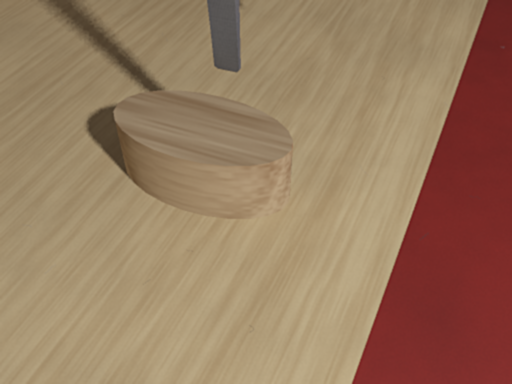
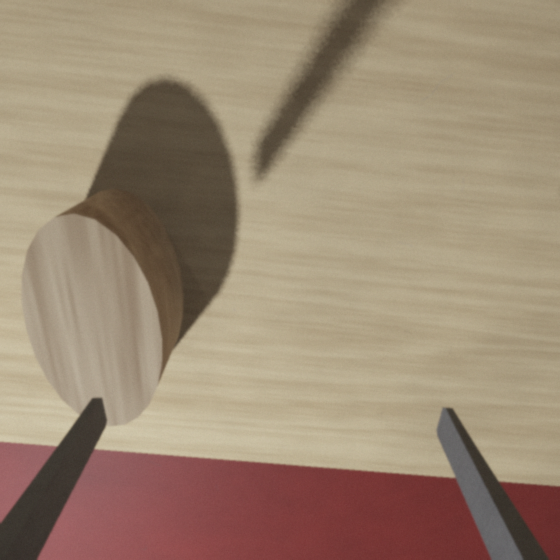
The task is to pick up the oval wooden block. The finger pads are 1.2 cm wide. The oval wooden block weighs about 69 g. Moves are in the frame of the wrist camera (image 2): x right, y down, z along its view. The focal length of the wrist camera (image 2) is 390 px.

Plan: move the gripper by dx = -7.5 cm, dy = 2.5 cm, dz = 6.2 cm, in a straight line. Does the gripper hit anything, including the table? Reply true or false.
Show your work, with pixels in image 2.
Path of the gripper's tip: (272, 413) to (116, 420)
Height above the table: 6.0 cm to 1.5 cm
Nothing is in the way.
Answer: false
